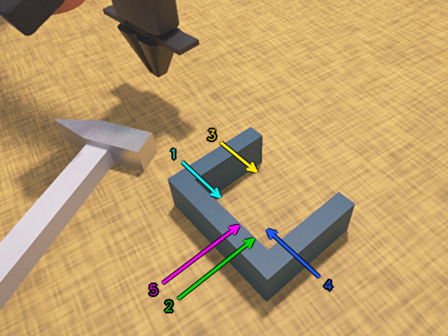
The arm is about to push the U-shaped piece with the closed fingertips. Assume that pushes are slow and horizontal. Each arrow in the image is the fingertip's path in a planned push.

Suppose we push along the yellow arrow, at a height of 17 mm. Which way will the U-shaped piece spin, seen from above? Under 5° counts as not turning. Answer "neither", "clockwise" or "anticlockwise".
clockwise
